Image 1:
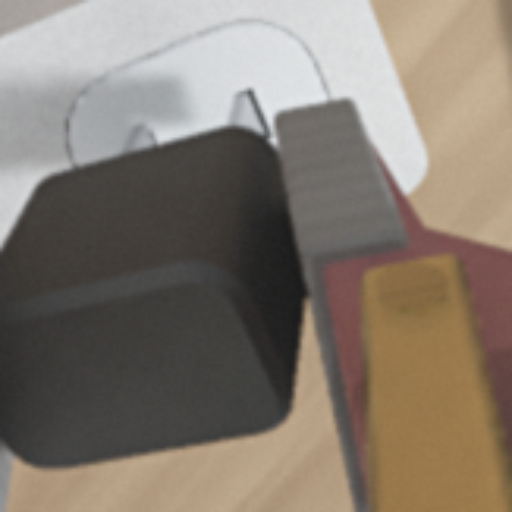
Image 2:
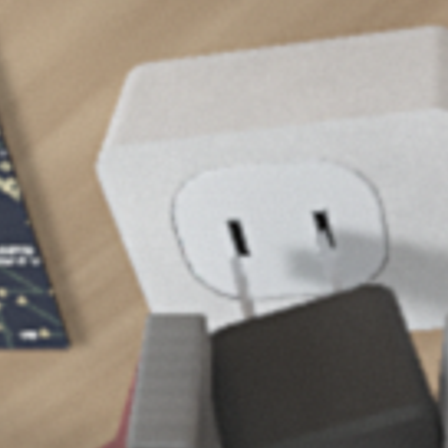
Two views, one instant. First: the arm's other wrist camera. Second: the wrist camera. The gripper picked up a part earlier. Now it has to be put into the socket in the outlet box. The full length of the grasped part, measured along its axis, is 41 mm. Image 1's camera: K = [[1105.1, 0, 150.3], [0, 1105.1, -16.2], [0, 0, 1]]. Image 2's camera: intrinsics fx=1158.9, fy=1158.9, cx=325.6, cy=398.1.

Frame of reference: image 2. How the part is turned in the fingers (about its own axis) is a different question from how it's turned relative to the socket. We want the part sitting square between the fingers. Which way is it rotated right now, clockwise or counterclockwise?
Right now it's rotated counterclockwise, by 10.9°.
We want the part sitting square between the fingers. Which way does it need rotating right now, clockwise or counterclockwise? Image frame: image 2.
It needs rotating clockwise, by 10.9°.
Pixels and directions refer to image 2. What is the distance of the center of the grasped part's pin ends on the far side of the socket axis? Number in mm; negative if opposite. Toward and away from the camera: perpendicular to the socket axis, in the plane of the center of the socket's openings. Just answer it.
+2
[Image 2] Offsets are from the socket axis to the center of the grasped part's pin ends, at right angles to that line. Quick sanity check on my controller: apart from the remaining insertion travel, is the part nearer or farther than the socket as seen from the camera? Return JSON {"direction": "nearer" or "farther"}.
{"direction": "farther"}
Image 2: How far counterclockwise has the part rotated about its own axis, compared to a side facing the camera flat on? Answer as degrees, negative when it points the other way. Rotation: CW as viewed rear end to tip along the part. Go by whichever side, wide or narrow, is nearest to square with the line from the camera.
+0.6
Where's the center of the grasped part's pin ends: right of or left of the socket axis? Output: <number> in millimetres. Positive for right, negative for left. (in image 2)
+1
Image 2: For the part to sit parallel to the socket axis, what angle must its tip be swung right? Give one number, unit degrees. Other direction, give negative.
+16.3
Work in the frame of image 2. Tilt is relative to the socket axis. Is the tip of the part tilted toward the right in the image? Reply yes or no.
no
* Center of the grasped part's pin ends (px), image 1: (200, 131)
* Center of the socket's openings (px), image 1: (203, 136)
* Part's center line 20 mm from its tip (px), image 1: (165, 231)
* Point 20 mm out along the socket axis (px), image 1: (227, 230)
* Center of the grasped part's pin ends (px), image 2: (281, 258)
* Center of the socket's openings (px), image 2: (280, 234)
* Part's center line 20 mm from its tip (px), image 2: (308, 356)
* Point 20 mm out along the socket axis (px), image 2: (265, 329)
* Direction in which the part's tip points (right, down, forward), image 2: [-0.21, -0.73, 0.65]
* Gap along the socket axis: 3 mm
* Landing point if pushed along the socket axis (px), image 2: (282, 246)
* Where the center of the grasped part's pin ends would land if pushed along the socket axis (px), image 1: (197, 120)
